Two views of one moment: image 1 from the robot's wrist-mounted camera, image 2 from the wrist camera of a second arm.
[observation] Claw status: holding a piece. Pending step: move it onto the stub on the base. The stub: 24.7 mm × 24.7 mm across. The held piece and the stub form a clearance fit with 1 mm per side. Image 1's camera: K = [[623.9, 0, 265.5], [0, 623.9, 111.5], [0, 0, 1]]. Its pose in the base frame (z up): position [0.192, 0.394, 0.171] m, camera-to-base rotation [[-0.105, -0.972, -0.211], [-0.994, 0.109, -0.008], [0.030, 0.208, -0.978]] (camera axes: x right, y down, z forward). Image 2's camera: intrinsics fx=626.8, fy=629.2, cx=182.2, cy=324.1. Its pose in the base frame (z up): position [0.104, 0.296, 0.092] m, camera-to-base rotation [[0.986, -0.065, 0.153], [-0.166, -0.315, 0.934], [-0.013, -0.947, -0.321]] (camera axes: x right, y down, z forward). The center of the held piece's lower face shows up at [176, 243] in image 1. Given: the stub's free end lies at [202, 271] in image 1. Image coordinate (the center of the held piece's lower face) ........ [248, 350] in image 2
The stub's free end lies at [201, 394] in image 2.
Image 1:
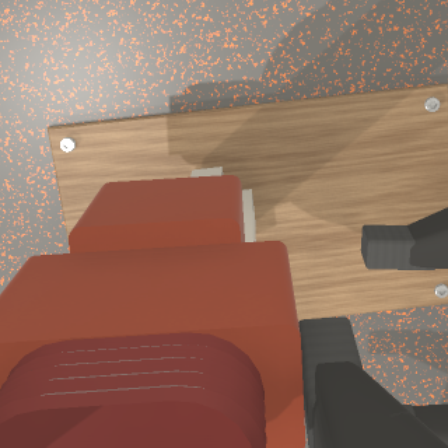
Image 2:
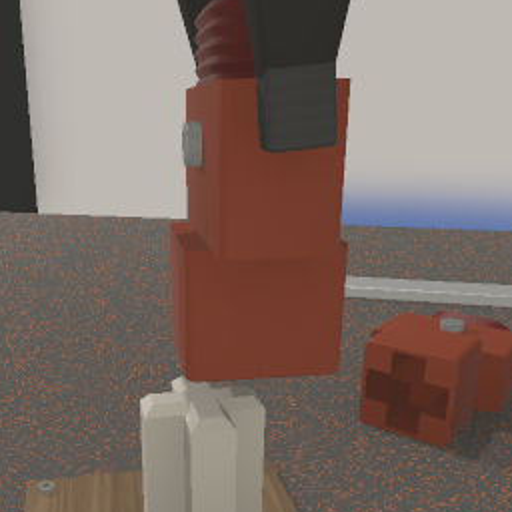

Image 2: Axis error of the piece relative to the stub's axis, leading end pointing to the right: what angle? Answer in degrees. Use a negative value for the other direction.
0
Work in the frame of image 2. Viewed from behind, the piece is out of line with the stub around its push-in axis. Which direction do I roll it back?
Counterclockwise
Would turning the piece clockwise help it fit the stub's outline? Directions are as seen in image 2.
No.
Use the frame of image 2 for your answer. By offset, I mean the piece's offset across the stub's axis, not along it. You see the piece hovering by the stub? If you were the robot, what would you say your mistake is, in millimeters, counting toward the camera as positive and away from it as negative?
-6.3 mm
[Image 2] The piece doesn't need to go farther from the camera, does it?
No, it doesn't.
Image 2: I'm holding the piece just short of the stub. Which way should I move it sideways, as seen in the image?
Left.
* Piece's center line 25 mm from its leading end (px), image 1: [160, 301]
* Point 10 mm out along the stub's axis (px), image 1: [199, 292]
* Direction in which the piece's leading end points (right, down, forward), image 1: [-0.03, -0.21, 0.98]
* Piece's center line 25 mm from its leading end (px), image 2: [251, 232]
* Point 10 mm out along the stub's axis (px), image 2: [201, 349]
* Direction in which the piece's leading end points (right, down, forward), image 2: [0.01, 0.95, 0.32]
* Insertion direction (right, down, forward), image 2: [0.01, 0.95, 0.32]
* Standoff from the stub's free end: 7.5 mm
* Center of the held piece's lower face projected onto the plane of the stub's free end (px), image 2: [247, 382]
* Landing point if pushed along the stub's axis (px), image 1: [179, 230]
